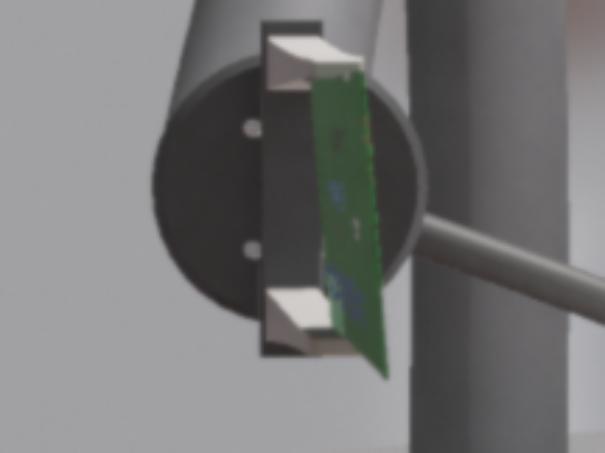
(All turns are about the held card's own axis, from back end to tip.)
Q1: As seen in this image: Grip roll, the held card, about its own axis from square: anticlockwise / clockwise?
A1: anticlockwise
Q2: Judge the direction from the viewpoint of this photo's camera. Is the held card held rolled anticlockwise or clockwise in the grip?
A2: anticlockwise
